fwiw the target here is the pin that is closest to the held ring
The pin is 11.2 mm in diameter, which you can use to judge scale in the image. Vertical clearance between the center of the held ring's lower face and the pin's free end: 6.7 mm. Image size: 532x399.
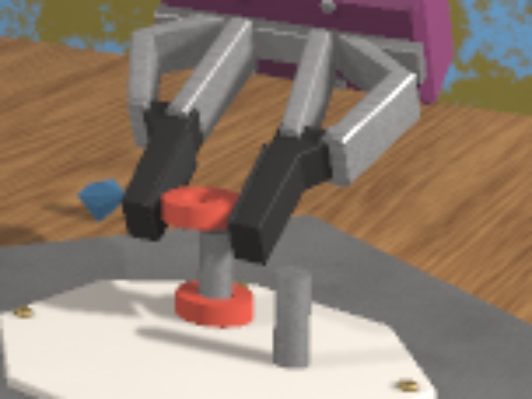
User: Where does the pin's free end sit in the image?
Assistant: (216, 230)
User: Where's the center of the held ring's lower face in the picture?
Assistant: (202, 219)
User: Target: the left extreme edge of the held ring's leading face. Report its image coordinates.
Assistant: (162, 218)
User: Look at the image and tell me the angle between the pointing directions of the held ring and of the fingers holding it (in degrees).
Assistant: 61
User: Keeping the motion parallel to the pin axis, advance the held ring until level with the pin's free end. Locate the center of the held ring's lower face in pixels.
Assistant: (201, 239)
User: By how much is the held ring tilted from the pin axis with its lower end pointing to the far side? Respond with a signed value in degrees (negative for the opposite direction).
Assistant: -1
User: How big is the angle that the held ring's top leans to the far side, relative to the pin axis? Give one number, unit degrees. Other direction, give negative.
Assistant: 1
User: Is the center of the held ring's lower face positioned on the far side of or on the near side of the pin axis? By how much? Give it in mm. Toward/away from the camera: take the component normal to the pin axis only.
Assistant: Unclear from this view: somewhere between 21.0 mm to the near side and 4.0 mm to the near side. I'd look again from closer, or from another side.
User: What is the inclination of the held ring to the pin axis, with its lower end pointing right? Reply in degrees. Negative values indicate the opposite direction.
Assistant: 3
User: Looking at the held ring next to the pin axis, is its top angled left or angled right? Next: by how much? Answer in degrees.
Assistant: 3° left
